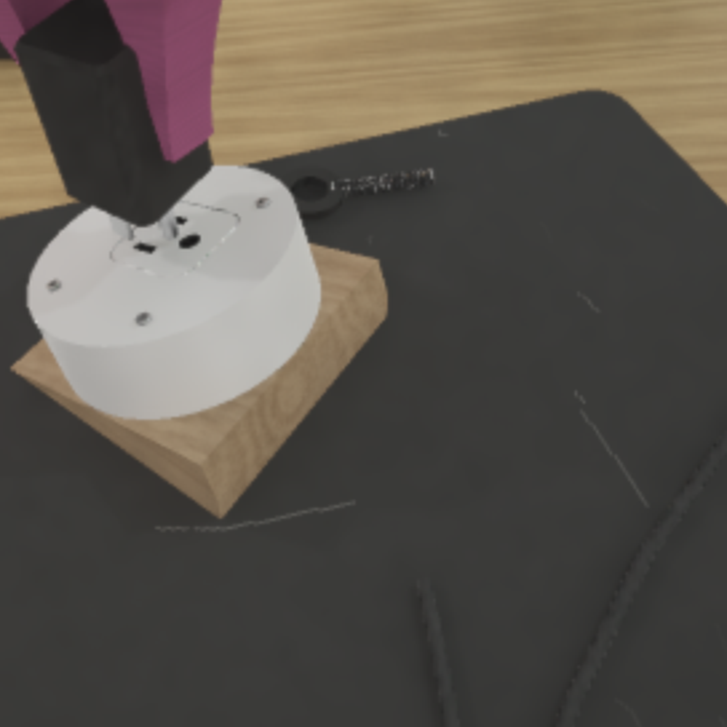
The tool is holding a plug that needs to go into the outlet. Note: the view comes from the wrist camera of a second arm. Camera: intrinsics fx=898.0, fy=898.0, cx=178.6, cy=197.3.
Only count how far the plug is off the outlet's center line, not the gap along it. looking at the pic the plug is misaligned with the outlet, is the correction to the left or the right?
to the right
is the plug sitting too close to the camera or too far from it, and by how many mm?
too far from the camera, 3.8 mm
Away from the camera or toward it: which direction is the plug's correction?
Toward the camera.
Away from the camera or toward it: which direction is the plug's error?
Away from the camera.
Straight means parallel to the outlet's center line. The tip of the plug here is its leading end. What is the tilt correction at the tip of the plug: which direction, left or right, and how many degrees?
Right, 5.3°
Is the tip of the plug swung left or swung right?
It's swung left.
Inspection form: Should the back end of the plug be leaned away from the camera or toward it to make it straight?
The back end should be leaned 10.8° away from the camera.
